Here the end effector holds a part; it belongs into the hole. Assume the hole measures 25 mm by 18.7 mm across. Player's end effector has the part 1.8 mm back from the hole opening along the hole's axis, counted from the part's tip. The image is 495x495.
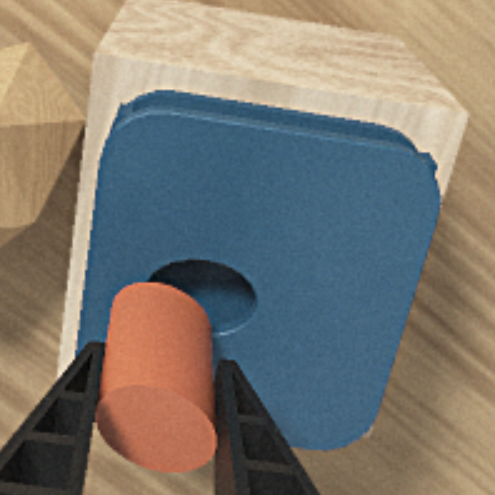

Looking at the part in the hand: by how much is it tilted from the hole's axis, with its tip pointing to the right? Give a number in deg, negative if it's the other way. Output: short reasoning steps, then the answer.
Tip at [161, 320]
30 mm back along its center line: [157, 403]
If it were straight, that would be at [151, 402]
The difference has a component of 5.9 px to the right
At about 5.24 px/mm, that's 5.9 / 5.24 = 1.1 mm
Its rear end leans asin(1.1 / 30) = 2° that way, so its tip points to the left
=> -2

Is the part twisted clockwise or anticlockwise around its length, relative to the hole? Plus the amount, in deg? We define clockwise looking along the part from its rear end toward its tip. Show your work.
Across its tip, its midline runs from [116, 295] to [205, 345]
Matched to the hole, that would run from [109, 313] to [213, 328]
So it's rolled about 24° clockwise
=> 24° clockwise

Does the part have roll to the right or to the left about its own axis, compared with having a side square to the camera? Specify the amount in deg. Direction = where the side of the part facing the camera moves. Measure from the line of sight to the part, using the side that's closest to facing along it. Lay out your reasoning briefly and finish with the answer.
Across its tip, its midline runs from [116, 295] to [205, 345]
Square to the camera, that would run from [109, 318] to [214, 323]
So it's rolled about 30° to the right
=> 30° right

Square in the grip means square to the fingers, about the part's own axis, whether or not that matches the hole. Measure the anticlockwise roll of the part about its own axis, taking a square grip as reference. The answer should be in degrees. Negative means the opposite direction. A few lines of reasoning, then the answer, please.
Across its tip, its midline runs from [116, 295] to [205, 345]
Square in the fingers, that would run from [109, 313] to [213, 328]
So it's rolled about 24° clockwise
=> -24

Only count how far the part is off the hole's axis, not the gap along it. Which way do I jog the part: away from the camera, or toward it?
toward

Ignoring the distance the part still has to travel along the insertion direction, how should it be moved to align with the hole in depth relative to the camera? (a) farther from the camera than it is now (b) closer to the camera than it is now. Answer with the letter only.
b

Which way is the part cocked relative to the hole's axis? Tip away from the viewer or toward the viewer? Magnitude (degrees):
0°

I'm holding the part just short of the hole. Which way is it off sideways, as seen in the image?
Left.

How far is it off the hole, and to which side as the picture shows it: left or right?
8.2 mm to the left
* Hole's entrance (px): [200, 298]
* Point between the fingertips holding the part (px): [160, 366]
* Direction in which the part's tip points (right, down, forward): [0.02, -0.41, 0.91]
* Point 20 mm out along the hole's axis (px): [198, 347]
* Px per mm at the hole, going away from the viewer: 3.9
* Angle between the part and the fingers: 0°
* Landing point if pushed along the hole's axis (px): [162, 316]
